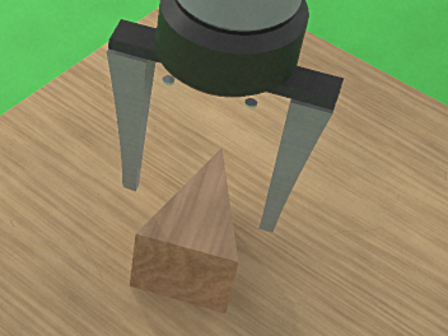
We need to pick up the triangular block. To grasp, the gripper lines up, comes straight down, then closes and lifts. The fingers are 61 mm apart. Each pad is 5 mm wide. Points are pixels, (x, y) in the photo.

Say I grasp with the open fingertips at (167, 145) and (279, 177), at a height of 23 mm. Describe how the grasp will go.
The fingers miss it, and close on air.
